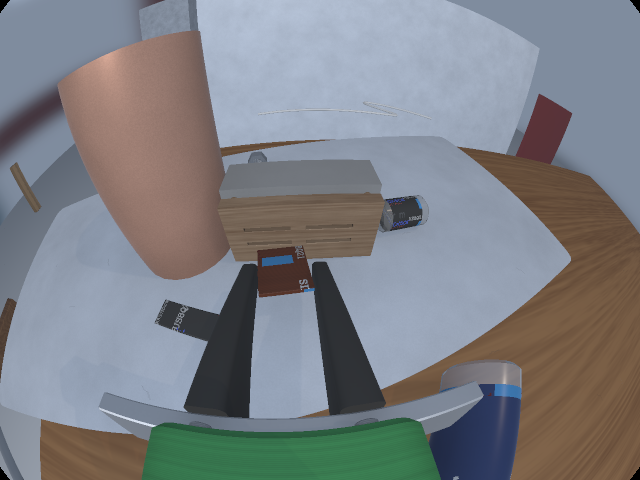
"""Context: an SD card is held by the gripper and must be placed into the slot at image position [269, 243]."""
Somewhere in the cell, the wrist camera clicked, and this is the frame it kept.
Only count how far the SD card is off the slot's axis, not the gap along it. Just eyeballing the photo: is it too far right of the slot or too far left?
It's too far right.
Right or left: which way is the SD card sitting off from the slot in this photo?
right
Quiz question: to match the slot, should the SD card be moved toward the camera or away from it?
Away from it
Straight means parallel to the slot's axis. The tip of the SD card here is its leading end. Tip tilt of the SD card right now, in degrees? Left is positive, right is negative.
+5.5°
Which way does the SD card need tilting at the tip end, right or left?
Right
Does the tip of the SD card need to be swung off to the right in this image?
Yes.
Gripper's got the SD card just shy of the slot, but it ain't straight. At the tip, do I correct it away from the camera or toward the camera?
Toward
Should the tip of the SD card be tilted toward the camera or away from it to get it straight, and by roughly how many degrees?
Toward the camera, 14.4°
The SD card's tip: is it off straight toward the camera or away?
Away, by 14.4°.
